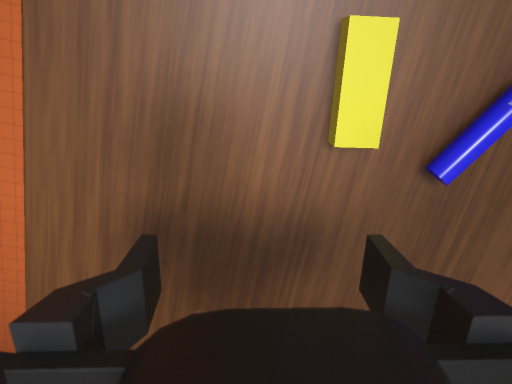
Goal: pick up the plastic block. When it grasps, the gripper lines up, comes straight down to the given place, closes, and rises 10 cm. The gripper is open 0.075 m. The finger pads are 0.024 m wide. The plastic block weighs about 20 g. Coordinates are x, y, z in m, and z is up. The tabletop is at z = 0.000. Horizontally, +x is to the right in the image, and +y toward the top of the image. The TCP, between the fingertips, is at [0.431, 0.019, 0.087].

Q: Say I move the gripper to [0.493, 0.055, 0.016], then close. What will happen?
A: The fingers miss it, and close on air.
